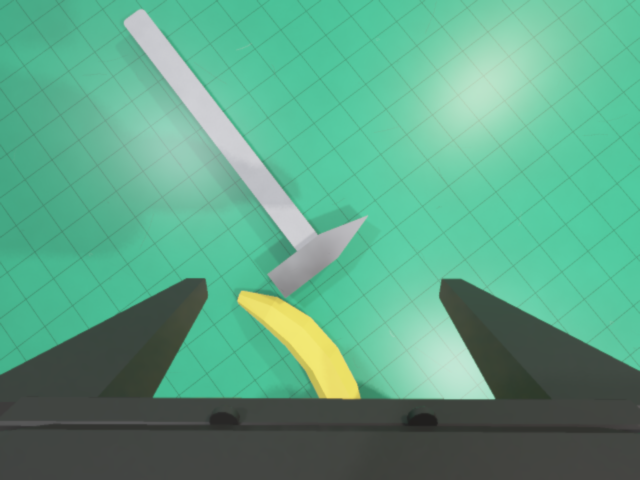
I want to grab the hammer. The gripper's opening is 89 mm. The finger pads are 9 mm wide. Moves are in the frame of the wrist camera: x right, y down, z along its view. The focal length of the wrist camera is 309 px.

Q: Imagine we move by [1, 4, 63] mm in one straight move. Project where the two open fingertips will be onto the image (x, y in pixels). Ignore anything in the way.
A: [247, 277] and [399, 277]

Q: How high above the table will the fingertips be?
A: 45 mm

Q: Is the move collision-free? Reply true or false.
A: true
